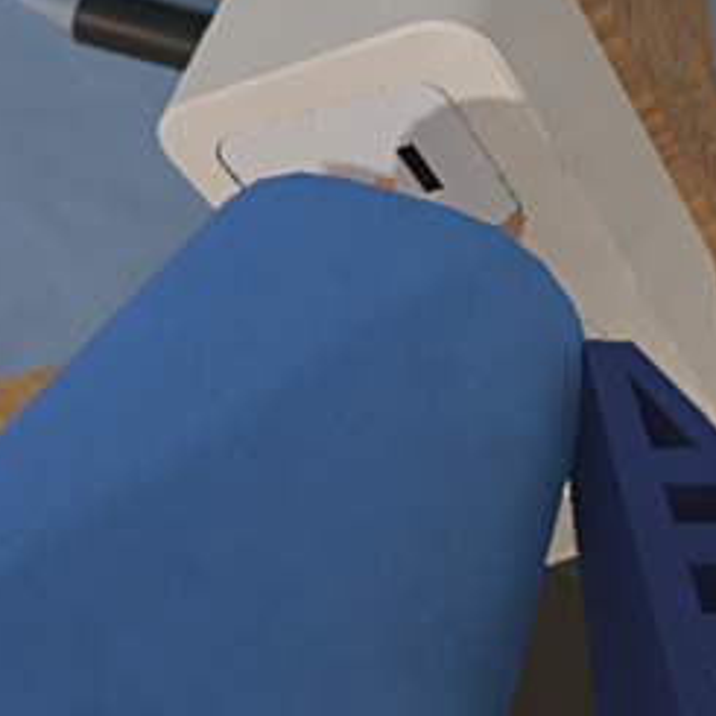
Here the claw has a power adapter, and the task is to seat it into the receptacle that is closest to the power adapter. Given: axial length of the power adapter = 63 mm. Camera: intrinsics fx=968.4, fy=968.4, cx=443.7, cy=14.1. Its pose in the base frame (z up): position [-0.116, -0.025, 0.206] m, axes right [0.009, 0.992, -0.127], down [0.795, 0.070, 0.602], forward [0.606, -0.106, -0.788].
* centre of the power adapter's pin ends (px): [449, 221]
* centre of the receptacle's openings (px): [368, 183]
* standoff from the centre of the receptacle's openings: 1.06 cm
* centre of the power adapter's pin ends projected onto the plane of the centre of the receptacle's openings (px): [462, 141]
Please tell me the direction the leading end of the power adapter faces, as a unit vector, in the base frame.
[0.26, 0.19, -0.95]
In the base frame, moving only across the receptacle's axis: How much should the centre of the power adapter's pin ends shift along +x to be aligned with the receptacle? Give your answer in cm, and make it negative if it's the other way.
0.75
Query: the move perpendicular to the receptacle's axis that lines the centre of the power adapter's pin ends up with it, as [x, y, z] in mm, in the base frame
[7.5, -10.2, 0.0]
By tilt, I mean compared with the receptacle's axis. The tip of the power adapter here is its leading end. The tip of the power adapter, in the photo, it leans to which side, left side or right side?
right
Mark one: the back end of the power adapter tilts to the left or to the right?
left
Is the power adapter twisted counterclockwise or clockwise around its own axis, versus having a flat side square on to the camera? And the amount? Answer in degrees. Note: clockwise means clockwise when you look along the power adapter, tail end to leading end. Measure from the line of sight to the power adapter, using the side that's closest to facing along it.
counterclockwise, 18°
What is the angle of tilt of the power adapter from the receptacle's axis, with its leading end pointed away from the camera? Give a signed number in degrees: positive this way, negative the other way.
13
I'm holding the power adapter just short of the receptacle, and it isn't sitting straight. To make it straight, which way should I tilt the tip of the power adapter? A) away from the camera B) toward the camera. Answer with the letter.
B
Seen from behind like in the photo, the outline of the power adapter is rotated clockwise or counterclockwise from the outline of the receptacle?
clockwise
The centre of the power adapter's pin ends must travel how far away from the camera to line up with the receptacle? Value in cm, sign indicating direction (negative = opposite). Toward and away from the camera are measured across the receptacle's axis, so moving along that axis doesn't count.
0.91
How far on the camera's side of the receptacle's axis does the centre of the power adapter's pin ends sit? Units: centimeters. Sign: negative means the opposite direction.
0.91
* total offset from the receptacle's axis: 1.26 cm
